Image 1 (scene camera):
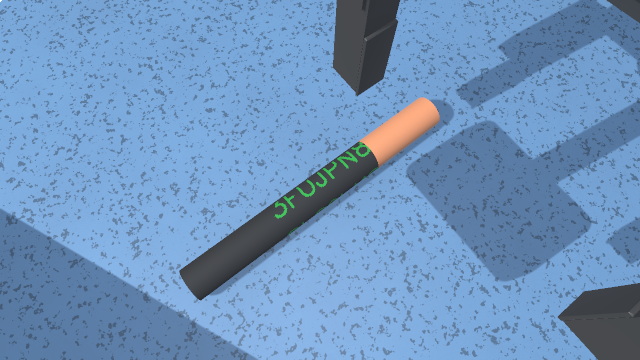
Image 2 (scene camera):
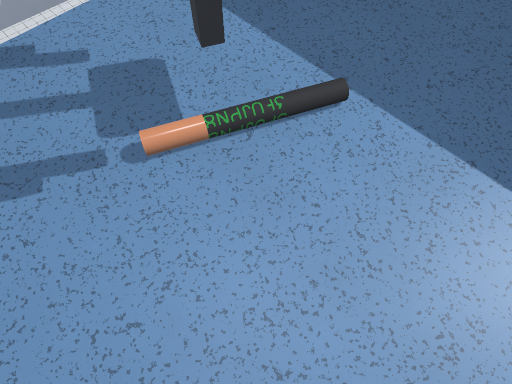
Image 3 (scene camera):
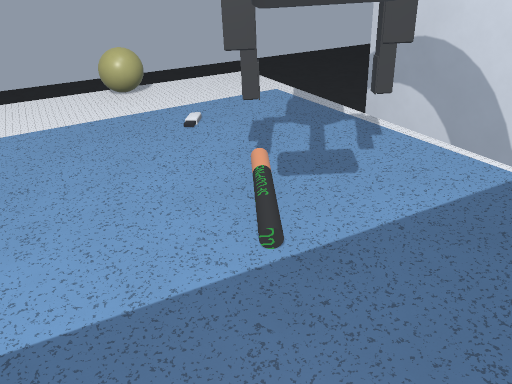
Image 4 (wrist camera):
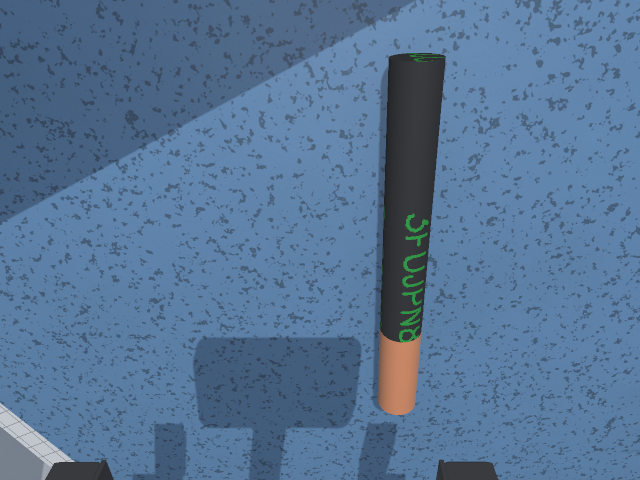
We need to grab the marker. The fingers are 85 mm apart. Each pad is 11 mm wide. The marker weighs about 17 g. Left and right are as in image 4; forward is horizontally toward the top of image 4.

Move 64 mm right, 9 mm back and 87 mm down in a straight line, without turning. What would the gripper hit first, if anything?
The table
